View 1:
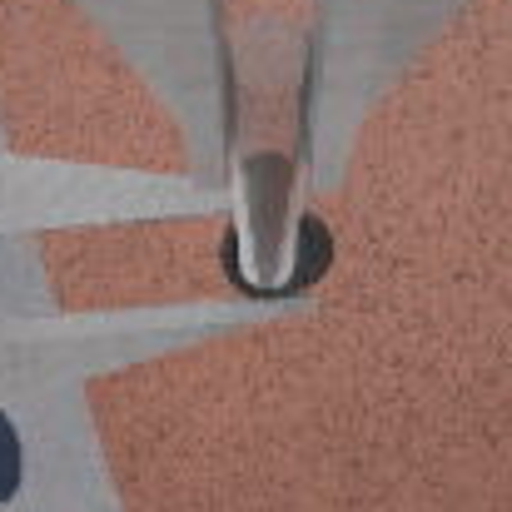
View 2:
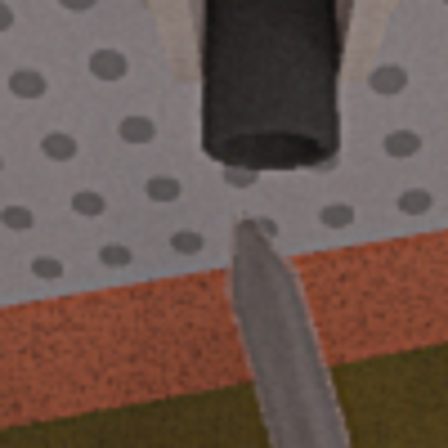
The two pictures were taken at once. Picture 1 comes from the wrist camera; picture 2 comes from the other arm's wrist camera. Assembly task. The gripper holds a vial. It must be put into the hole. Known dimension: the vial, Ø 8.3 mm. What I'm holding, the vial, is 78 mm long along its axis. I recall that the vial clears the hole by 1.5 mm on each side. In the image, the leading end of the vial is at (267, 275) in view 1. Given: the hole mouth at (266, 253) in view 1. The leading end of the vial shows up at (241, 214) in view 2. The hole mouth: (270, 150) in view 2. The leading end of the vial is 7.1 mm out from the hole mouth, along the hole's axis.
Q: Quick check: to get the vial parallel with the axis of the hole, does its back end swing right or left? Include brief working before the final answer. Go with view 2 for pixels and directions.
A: Tip at (241, 214)
20 mm back along its center line: (294, 390)
If it were straight, that would be at (240, 397)
The difference has a component of 54.5 px right
At about 9.32 px/mm, that's 54.5 / 9.32 = 5.8 mm
Its back end leans asin(5.8 / 20) = 17° that way, so its tip points left
Answer: Left
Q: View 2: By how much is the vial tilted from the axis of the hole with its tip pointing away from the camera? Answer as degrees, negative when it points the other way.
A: -9
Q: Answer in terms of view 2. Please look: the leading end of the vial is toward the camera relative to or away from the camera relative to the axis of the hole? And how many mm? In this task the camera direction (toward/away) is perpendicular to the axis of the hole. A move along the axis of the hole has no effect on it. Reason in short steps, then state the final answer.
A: Tip at (241, 214), hole at (270, 150)
Gap along the axis ≈ 7.1 mm
Pushed straight in, it lands at (241, 153)
Its miss has a component of 2.8 px away from the camera
Scale that way ≈ 2.86 px/mm
Offset = 2.8 / 2.86 = 1.0 mm
Answer: 1.0 mm away
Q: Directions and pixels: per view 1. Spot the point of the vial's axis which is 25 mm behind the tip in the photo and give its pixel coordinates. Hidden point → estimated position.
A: (267, 225)
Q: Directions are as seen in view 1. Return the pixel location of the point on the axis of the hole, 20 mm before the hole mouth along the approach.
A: (246, 256)
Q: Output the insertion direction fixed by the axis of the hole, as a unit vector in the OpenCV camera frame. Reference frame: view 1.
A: [0.13, -0.14, 0.98]
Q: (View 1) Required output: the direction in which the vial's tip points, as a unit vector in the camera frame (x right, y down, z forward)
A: [-0.01, 0.16, 0.99]
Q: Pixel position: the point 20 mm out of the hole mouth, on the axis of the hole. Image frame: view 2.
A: (270, 330)
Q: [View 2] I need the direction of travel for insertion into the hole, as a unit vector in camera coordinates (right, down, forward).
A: [0.00, -0.98, 0.21]
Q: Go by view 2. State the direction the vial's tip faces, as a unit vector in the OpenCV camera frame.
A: [-0.29, -0.96, 0.04]
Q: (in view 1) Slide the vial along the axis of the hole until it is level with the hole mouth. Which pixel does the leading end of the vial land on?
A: (273, 273)
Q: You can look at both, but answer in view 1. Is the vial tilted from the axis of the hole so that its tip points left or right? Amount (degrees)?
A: 8° left
